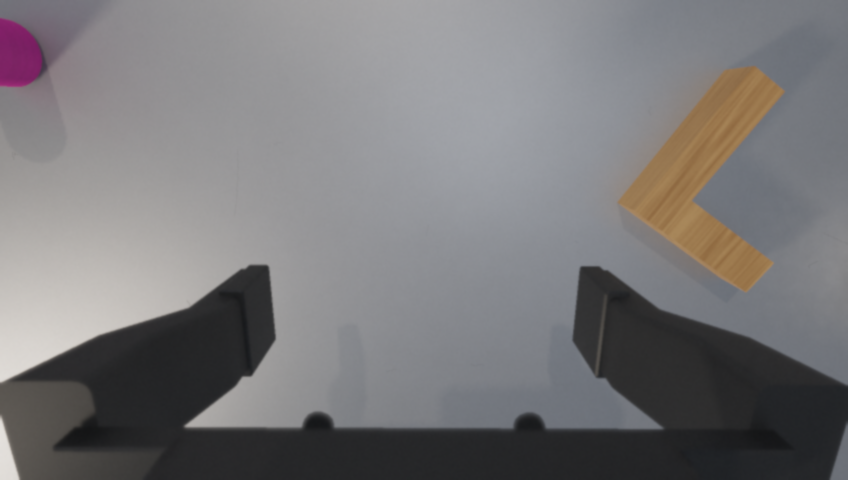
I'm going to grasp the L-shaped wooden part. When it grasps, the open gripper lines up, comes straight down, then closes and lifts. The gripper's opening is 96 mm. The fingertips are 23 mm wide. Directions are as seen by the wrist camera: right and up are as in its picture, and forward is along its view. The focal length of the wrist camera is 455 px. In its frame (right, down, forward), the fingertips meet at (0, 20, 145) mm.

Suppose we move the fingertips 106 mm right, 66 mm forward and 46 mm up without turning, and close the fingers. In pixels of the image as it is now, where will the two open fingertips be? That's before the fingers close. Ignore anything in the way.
(550, 184) and (757, 185)

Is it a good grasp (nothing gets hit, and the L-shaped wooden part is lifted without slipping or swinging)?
Yes.

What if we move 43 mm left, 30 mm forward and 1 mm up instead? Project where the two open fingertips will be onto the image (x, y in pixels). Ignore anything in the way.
(186, 289) and (436, 290)

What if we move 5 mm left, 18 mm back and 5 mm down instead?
(236, 330) and (579, 331)
